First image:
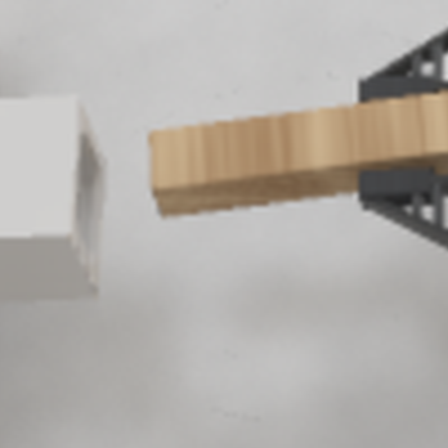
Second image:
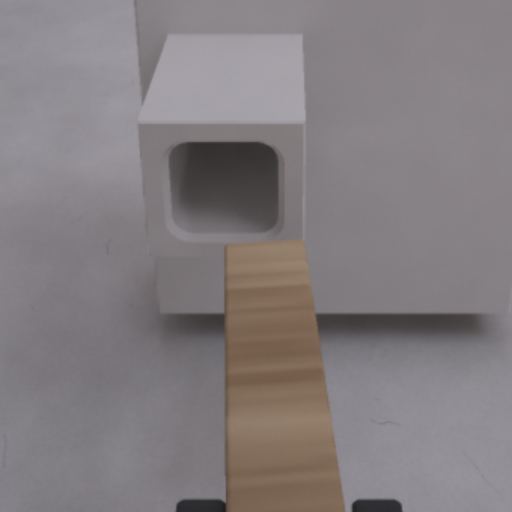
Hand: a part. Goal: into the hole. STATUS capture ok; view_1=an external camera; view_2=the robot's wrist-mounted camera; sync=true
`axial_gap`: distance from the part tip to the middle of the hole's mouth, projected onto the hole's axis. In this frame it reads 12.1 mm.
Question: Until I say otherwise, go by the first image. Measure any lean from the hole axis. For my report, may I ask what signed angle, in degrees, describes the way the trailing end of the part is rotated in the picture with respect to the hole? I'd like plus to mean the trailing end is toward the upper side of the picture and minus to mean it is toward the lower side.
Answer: +4°
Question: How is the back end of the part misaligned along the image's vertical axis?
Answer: Tilted up
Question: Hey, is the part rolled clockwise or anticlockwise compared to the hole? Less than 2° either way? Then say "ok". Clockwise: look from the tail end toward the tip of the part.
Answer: ok
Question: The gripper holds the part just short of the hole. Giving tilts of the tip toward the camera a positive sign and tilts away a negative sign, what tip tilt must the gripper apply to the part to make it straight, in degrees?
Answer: -2°
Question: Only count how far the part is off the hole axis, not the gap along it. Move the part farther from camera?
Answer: No
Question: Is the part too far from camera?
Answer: Yes
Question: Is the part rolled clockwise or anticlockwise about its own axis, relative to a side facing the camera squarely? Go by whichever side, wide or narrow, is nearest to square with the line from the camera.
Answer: clockwise
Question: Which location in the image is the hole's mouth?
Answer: (89, 196)
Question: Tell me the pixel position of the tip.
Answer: (154, 174)
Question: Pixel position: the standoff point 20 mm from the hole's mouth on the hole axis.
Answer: (183, 191)
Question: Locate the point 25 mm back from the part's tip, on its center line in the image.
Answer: (270, 159)
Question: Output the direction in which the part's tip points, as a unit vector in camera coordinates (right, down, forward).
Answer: [-0.99, 0.13, -0.01]
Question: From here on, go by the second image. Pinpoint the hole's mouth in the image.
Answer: (223, 192)
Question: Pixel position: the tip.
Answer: (264, 270)
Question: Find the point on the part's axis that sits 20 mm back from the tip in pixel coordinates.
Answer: (271, 362)
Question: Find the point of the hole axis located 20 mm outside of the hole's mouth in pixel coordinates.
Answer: (214, 265)
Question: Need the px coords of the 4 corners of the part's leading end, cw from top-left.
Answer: (228, 244), (300, 239), (300, 296), (230, 301)
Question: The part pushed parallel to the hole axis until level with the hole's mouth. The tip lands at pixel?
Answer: (266, 226)
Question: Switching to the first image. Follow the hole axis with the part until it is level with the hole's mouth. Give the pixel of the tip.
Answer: (98, 178)
